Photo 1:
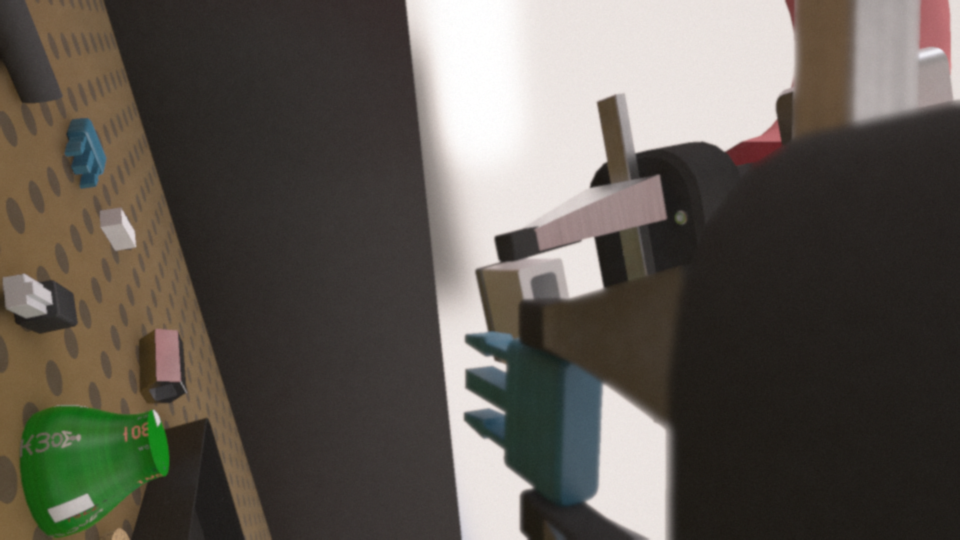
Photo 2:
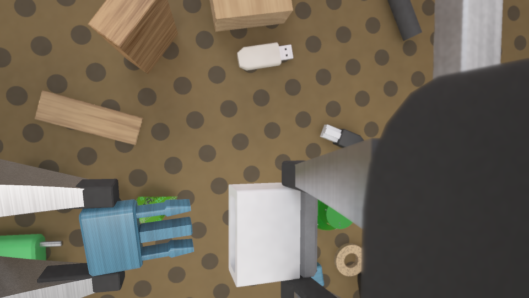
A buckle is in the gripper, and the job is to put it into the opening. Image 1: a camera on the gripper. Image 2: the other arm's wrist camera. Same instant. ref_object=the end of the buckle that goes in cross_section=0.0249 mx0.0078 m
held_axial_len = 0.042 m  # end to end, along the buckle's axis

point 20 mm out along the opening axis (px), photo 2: (174, 238)

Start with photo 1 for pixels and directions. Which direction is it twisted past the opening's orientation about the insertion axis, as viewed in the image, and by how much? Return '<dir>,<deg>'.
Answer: clockwise,13
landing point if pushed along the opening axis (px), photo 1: (457, 368)

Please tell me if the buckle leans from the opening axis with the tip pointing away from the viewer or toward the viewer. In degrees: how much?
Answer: toward, 2°
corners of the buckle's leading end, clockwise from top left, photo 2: (189, 198), (190, 206), (194, 252), (192, 242)
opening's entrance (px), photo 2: (232, 233)
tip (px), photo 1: (477, 376)
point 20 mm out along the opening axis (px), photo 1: (593, 323)
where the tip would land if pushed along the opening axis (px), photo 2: (219, 223)

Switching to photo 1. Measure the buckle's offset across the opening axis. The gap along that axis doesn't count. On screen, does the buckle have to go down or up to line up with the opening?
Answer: Up
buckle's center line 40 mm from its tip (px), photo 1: (576, 429)
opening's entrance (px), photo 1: (550, 317)

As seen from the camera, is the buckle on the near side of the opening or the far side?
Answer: near

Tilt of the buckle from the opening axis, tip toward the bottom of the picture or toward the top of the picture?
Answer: up

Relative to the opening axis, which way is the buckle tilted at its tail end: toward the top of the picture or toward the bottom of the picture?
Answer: down
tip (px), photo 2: (191, 225)

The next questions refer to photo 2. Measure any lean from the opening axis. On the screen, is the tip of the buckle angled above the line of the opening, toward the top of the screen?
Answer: Yes

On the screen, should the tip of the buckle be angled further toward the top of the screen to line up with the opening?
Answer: No
